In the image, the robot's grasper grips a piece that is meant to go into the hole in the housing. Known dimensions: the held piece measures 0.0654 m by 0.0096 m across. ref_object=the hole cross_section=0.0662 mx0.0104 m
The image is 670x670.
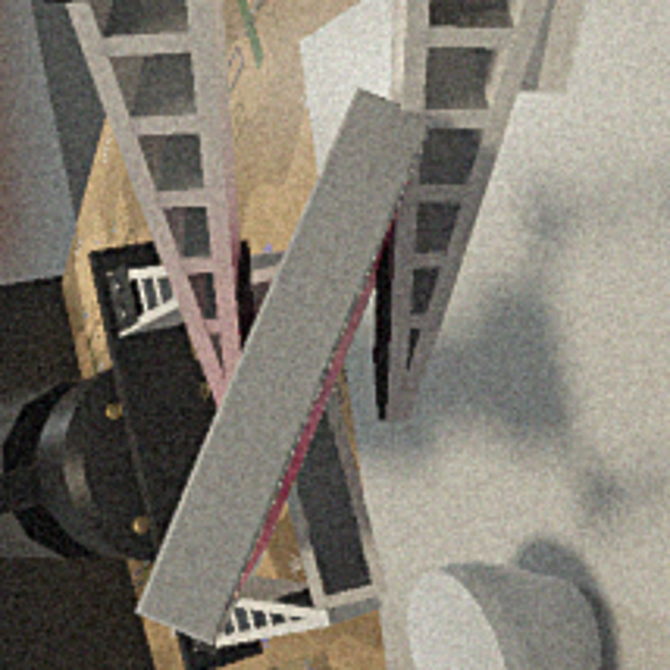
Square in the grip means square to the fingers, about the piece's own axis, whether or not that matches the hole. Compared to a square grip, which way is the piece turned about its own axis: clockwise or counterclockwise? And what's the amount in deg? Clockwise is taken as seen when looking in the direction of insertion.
Clockwise, 23.9°
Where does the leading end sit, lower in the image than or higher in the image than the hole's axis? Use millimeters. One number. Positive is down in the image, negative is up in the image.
-5.7
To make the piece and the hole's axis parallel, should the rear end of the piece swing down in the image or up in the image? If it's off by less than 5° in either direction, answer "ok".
ok
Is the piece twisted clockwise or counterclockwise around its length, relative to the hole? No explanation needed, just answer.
Clockwise
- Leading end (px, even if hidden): [299, 406]
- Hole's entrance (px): [308, 434]
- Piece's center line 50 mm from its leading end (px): [294, 389]
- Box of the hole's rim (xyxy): [243, 273, 373, 596]
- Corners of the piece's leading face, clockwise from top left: [341, 252], [380, 268], [258, 561], [219, 545]
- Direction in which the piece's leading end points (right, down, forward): [-0.02, -0.01, 1.00]
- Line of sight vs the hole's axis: 1.6°
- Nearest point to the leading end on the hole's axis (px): [308, 434]
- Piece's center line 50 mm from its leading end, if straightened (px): [294, 389]
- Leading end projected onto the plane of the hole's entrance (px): [300, 406]
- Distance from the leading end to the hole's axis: 5.9 mm
